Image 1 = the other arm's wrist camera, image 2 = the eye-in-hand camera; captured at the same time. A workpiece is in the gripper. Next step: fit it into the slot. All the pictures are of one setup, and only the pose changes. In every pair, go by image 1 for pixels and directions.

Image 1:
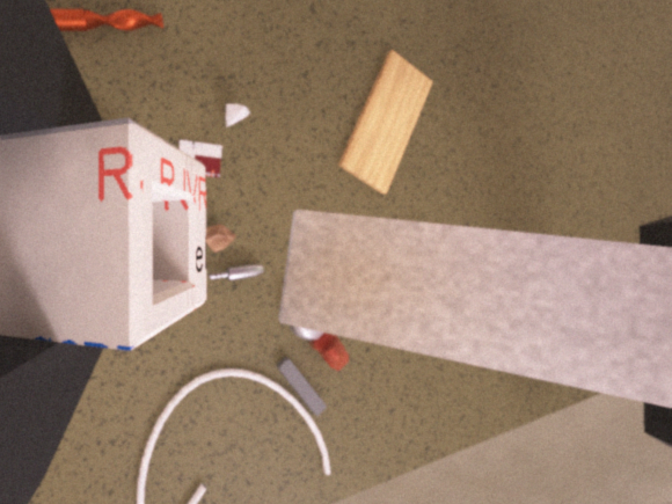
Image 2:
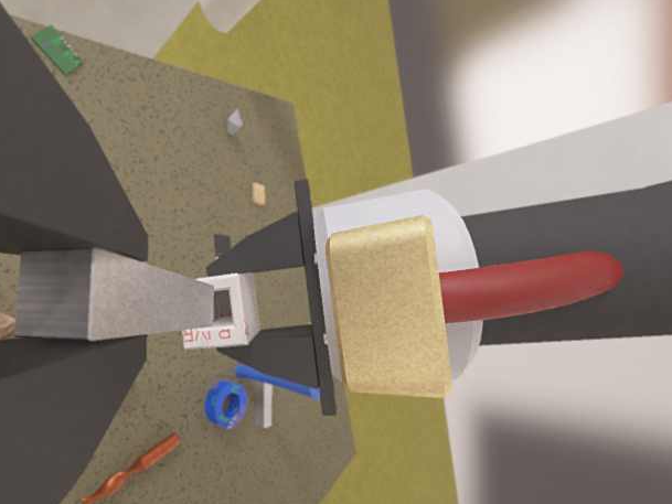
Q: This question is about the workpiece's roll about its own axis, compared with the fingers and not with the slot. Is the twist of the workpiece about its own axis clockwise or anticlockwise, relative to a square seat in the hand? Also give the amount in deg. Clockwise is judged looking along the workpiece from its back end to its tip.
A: 0.1° anticlockwise
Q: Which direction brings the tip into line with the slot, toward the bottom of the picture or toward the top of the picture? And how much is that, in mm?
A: 4 mm up
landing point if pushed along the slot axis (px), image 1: (179, 263)

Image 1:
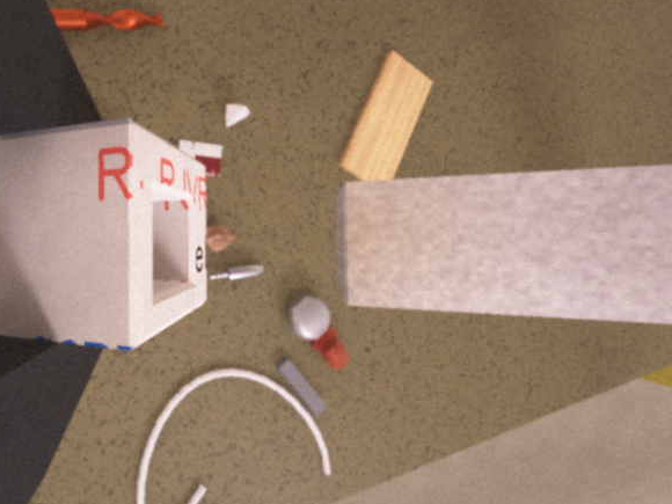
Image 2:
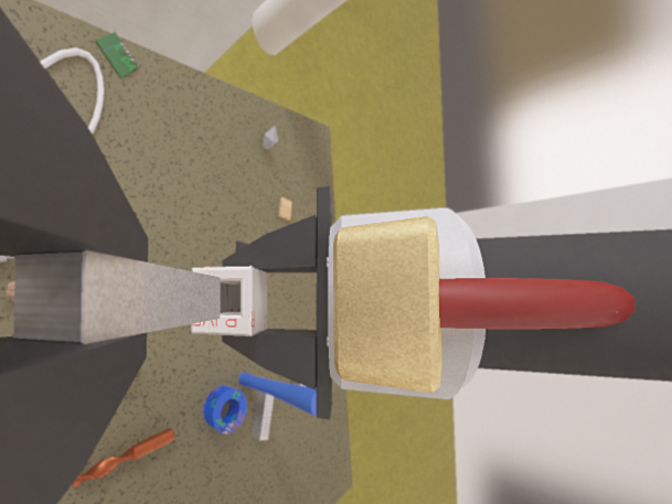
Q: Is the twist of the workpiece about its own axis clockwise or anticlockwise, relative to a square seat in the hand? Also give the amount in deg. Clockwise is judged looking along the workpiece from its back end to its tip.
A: 0.0°
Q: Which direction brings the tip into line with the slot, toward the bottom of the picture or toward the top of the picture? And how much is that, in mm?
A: 0 mm
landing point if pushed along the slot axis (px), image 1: (177, 241)

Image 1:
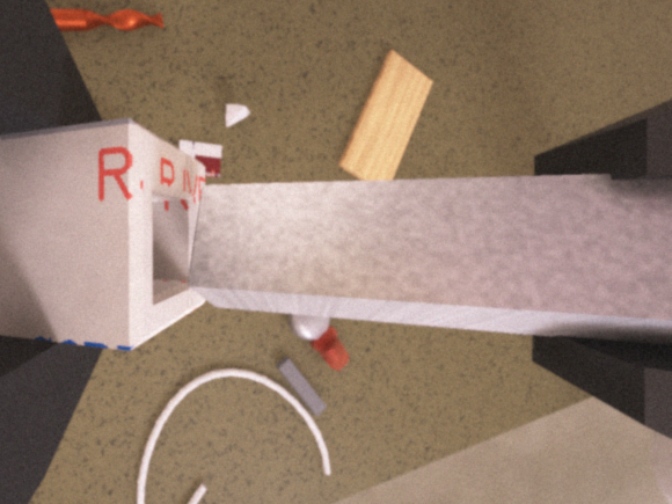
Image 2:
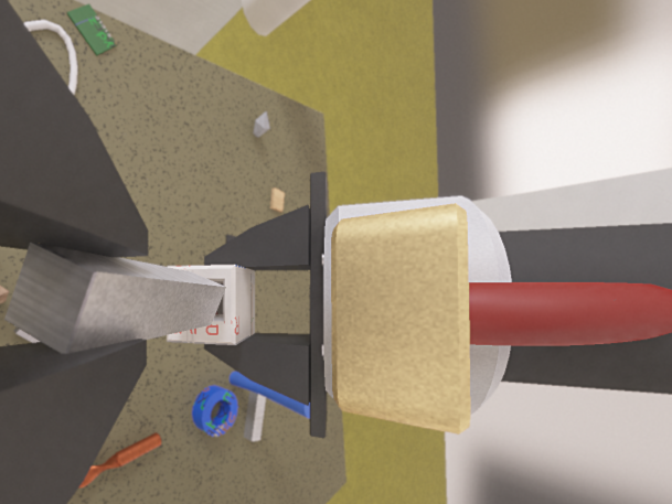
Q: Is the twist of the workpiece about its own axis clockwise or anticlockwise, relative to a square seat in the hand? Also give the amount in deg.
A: 22.5° clockwise
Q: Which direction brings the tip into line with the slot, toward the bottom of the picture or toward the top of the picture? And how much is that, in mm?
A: 1 mm up
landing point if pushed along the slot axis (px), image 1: (173, 250)

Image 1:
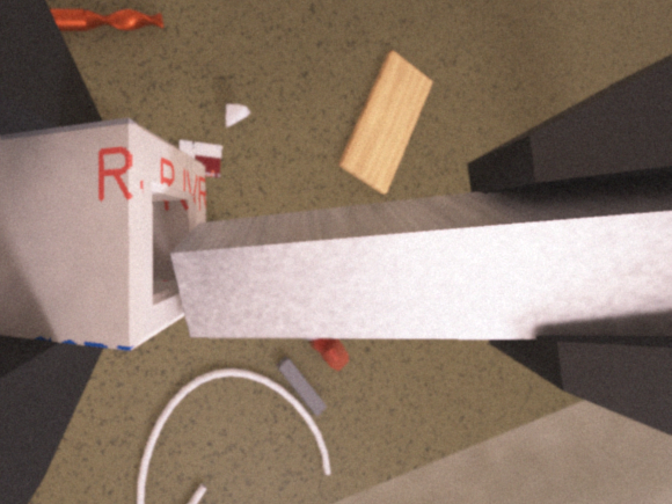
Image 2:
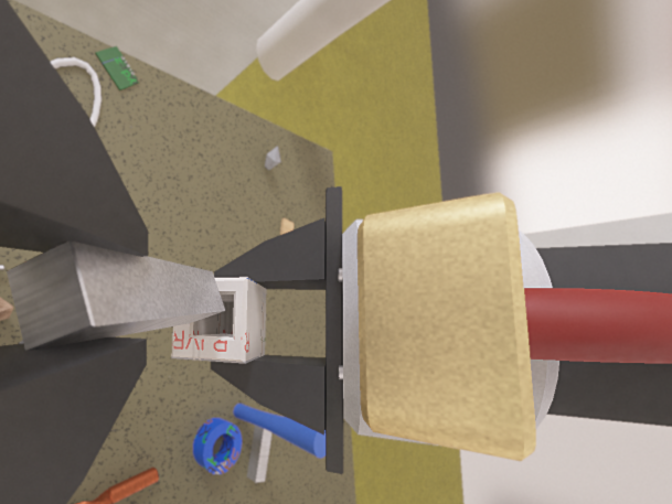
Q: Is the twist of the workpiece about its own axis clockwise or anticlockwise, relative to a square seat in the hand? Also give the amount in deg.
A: 19.4° anticlockwise
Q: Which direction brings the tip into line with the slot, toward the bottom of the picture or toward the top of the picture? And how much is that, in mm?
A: 6 mm up
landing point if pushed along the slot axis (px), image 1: (186, 275)

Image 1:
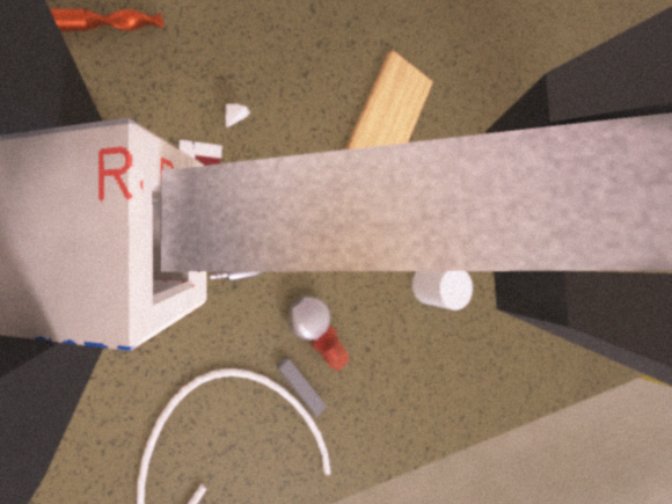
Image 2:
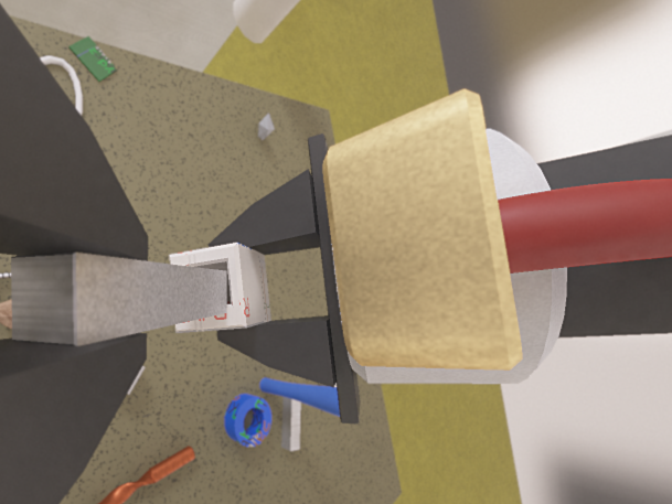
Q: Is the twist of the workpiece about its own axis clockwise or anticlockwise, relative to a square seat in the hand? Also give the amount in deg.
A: 0.0°
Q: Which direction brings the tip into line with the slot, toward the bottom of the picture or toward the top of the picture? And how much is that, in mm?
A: 2 mm down
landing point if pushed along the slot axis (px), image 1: (177, 226)

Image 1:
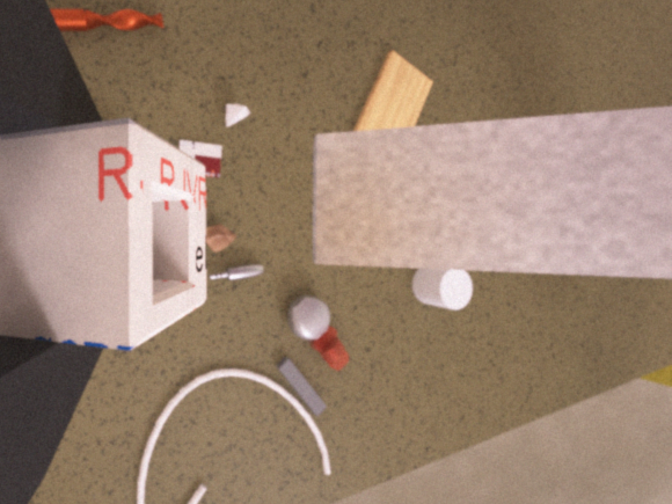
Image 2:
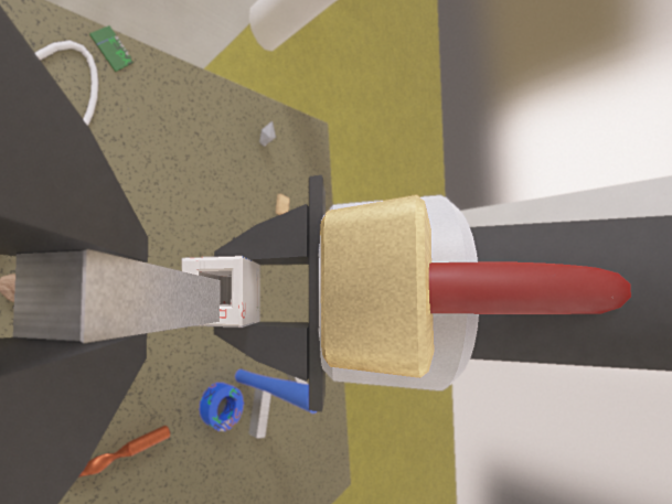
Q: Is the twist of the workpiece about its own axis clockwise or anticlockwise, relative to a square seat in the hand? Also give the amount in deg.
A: 0.0°
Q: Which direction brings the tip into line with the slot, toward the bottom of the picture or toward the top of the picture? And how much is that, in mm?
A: 5 mm down
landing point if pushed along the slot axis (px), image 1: (168, 209)
